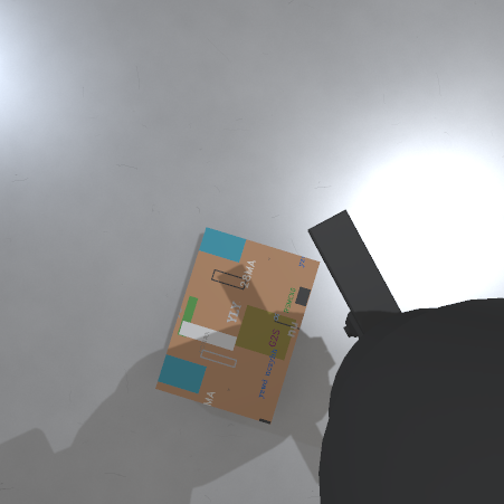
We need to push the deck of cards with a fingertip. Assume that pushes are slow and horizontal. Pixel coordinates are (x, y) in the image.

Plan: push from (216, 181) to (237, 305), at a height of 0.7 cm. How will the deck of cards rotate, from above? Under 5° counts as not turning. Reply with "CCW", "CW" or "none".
none
